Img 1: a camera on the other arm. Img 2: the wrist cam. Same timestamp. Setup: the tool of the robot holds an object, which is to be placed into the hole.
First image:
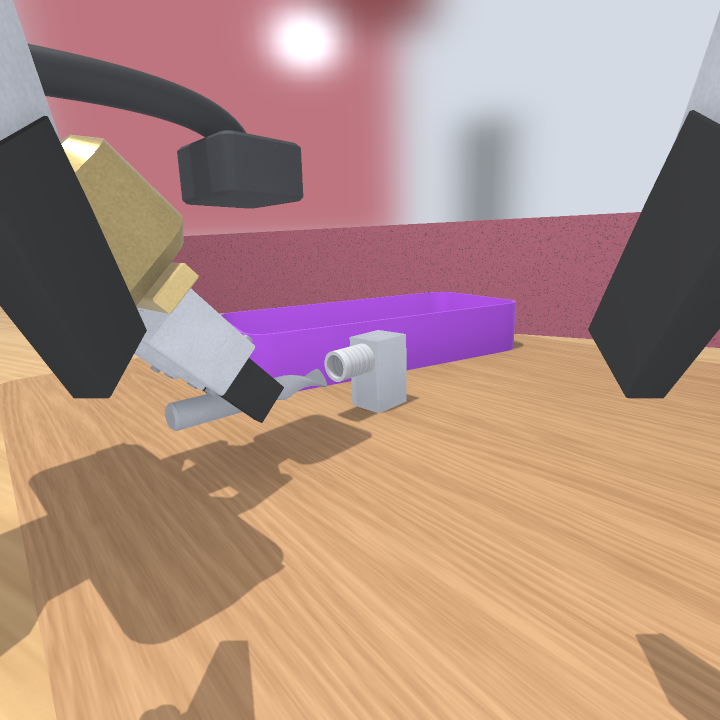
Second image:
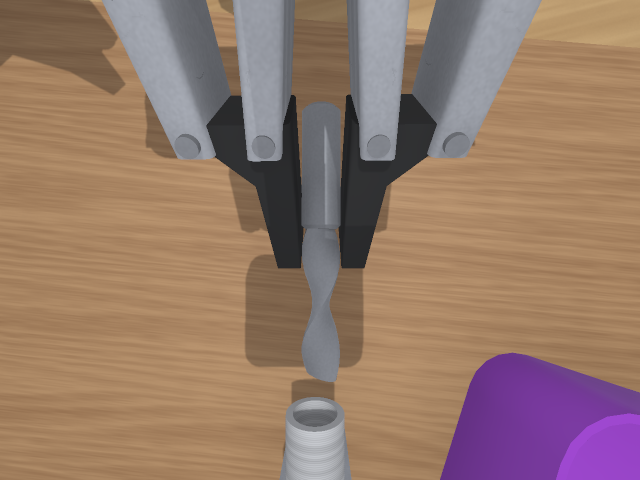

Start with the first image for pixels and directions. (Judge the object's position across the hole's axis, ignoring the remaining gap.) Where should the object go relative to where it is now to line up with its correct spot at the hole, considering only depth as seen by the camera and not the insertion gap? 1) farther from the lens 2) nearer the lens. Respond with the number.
2
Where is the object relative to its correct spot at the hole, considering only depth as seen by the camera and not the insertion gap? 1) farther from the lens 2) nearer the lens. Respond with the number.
1
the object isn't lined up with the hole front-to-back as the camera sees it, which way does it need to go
forward, toward the camera
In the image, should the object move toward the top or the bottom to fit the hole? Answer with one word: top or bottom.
top
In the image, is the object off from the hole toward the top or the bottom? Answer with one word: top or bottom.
bottom
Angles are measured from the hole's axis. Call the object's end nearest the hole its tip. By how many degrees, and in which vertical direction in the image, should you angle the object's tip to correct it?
2° up
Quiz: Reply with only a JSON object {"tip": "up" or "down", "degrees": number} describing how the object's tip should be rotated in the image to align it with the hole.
{"tip": "up", "degrees": 2}
